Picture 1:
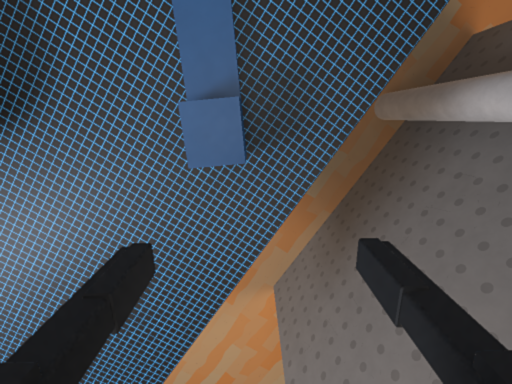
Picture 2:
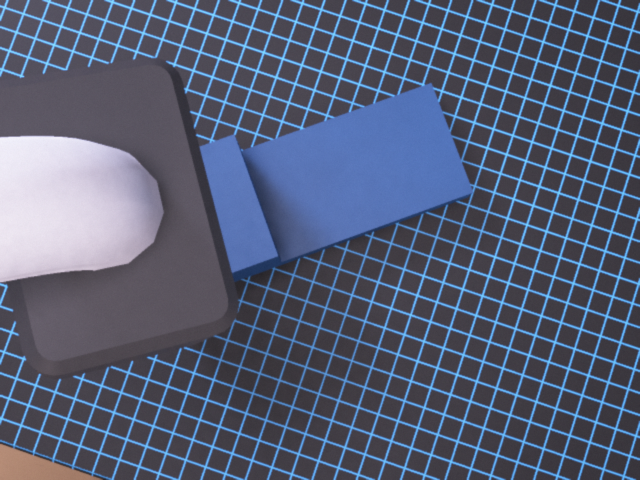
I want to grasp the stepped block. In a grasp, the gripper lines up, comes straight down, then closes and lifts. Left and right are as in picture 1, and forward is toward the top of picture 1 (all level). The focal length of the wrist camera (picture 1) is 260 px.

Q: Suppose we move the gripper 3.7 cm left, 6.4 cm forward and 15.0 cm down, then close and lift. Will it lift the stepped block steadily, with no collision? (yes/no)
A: yes
